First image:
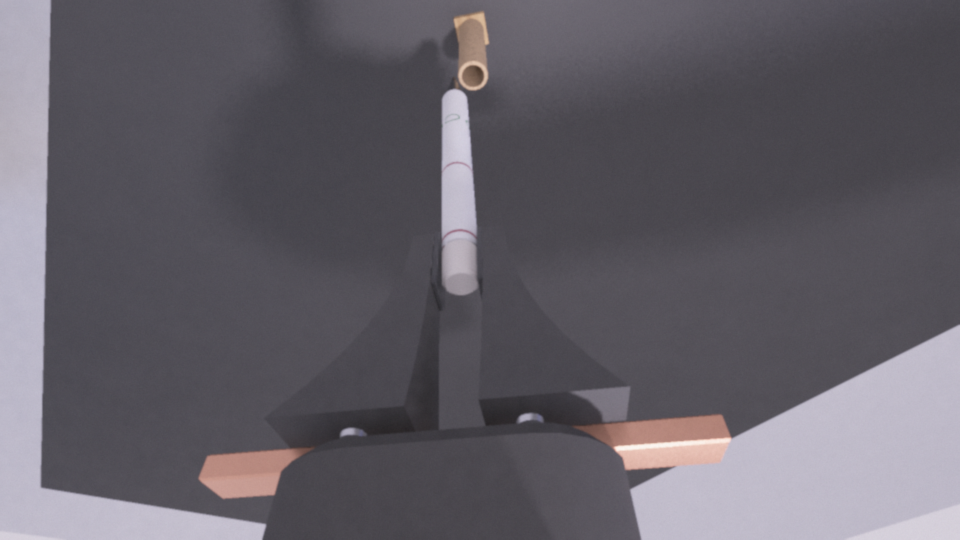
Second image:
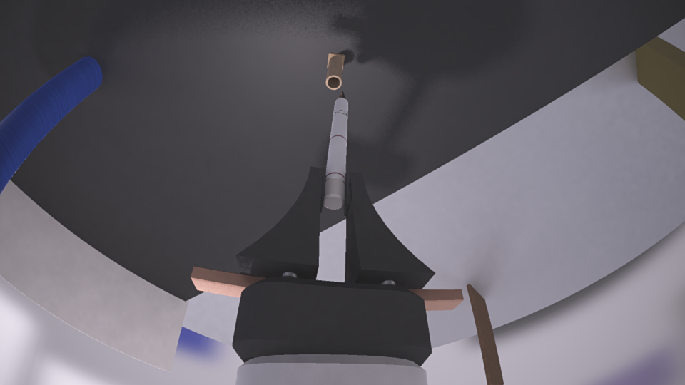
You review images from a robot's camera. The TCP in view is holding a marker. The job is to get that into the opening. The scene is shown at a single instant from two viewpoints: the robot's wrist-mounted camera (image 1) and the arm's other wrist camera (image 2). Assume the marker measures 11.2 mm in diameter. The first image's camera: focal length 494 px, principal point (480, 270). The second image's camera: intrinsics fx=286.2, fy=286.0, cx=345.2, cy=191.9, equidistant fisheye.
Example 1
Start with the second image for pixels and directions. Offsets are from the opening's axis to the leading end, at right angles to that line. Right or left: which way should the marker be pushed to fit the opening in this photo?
It should be pushed to the left.

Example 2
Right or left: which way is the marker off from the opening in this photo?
It's off to the right.

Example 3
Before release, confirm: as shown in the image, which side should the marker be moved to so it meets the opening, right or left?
Left

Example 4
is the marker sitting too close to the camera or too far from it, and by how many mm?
too far from the camera, 5.3 mm

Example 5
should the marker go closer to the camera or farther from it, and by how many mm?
closer to the camera, 5.3 mm

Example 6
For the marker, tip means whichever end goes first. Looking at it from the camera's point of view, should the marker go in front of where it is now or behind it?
front

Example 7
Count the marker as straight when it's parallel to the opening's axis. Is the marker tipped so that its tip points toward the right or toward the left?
Its tip points toward the right.

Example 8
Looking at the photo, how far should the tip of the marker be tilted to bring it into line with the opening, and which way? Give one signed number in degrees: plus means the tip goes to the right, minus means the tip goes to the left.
-2°
